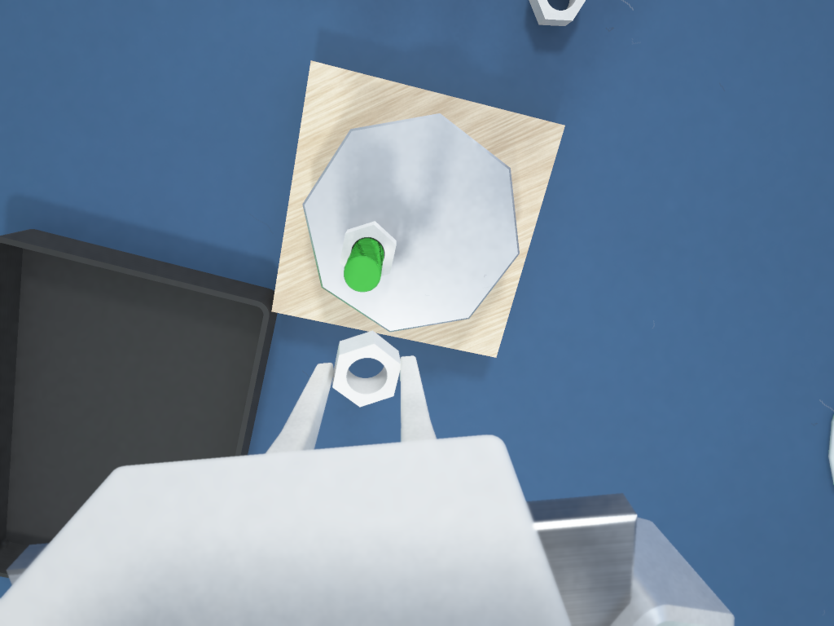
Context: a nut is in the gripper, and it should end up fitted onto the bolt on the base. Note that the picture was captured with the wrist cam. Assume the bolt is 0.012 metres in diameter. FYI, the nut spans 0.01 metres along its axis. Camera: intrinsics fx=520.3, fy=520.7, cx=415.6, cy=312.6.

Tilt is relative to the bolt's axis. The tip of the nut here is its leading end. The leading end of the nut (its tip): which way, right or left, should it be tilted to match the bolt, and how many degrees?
Right, 6°
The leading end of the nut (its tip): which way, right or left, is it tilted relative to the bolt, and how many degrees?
Left, 6°
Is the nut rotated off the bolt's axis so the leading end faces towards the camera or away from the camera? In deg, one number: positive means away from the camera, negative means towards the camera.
-3
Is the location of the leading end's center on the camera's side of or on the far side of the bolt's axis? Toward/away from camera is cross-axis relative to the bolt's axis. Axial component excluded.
far side
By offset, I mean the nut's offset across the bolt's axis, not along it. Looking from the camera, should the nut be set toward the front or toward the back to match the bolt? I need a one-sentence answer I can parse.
It should be set toward the front.
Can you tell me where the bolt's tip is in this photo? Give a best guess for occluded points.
(362, 274)
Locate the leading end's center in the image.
(365, 361)
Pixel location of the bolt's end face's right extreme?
(380, 278)
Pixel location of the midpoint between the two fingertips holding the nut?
(367, 365)
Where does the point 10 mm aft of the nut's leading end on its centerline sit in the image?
(366, 375)
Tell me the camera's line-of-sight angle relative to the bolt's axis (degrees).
14°
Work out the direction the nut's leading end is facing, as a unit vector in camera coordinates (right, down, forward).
[-0.12, -0.37, 0.92]
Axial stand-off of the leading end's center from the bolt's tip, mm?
Hard to tell when looking along the axis: roughly 0 to 14 mm. A look from the side would help.
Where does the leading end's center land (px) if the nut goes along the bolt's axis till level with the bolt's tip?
(366, 359)
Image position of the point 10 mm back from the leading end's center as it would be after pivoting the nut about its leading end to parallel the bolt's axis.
(363, 373)
